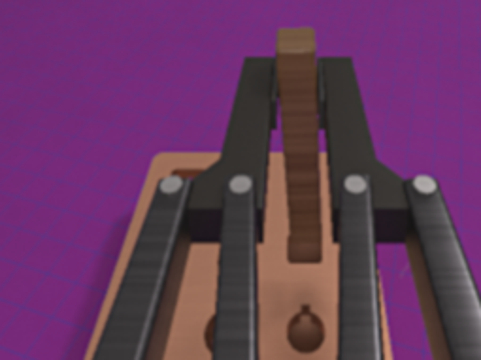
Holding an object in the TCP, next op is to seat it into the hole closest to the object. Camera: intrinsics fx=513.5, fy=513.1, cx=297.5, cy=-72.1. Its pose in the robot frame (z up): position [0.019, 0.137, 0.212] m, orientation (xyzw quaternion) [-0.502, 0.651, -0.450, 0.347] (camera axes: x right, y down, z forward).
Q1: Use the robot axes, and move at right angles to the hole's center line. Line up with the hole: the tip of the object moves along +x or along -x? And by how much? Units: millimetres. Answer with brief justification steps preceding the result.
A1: Move right ≈ -0.5 mm, along [-0.27, -0.96, 0.00]
Move farther from the camera ≈ 8.4 mm, along [0.96, -0.27, 0.00]
x: -0.5 × -0.27 + 8.4 × 0.96 = 8.2 mm
So: 8.2 mm +x
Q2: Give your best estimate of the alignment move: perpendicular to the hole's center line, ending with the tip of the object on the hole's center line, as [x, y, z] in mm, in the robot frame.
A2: [8.2, -1.9, 0.0]
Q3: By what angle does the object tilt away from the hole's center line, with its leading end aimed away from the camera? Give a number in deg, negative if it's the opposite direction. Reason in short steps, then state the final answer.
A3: If it were straight, the object would be seen about 39° from end-on
It's seen about 35° from end-on
Its rear end leans 39 - 35 = 4° closer to the camera, so its leading end points farther from the camera
So: 4
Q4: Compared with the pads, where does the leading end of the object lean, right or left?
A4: Right
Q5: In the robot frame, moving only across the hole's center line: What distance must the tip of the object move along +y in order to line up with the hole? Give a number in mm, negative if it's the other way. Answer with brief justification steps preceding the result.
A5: Move right ≈ -0.5 mm, along [-0.27, -0.96, 0.00]
Move farther from the camera ≈ 8.4 mm, along [0.96, -0.27, 0.00]
y: -0.5 × -0.96 + 8.4 × -0.27 = -1.8 mm
So: -1.8
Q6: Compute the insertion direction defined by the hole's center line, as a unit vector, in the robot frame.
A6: [0.00, 0.00, -1.00]
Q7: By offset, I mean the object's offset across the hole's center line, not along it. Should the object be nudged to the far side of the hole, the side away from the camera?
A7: Yes
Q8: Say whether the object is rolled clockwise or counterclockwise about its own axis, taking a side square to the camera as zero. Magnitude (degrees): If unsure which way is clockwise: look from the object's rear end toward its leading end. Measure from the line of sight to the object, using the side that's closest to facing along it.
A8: 2° clockwise
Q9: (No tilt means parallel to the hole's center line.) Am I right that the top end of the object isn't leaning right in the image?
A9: Yes
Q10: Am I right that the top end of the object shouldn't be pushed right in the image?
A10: No
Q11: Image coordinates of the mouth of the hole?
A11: (304, 247)
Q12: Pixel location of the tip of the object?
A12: (306, 229)
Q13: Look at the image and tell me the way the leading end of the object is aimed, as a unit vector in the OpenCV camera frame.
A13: [0.04, 0.91, 0.41]
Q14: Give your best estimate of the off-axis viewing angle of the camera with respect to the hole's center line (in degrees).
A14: 37
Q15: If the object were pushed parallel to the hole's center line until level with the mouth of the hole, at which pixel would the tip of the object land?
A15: (305, 268)
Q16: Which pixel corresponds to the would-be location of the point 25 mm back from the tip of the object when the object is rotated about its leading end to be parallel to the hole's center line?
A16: (306, 175)
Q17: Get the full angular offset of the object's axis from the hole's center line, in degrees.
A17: 4
